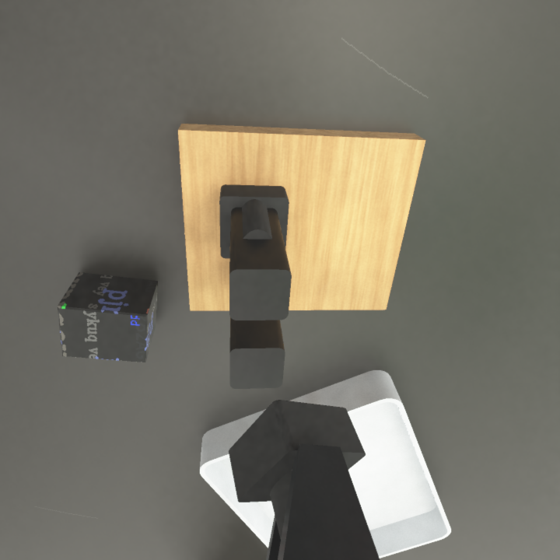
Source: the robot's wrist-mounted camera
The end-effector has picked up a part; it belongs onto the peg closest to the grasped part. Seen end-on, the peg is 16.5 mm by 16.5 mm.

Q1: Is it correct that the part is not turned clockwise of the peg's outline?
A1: No
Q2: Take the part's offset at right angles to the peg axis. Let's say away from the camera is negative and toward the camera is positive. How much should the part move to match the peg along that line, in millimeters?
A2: +2.0 mm
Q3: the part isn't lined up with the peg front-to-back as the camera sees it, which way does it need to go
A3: forward, toward the camera
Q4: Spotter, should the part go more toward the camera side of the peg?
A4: Yes
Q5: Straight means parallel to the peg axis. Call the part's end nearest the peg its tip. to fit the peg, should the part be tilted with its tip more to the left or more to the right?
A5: right
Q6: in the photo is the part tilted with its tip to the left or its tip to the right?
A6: left
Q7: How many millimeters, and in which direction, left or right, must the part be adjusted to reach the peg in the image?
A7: 7.0 mm, left
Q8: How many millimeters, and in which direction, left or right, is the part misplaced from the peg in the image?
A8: 7.0 mm, right
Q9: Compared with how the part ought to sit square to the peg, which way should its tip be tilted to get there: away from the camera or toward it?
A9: Away from the camera
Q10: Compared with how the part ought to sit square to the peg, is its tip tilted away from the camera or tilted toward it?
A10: Toward it
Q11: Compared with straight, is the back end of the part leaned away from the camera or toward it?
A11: Away from the camera
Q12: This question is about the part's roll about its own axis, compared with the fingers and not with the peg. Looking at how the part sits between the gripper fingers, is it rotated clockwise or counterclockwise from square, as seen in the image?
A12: Clockwise
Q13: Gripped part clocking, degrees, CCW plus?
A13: -24°
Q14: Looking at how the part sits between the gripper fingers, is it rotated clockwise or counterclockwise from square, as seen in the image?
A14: Clockwise
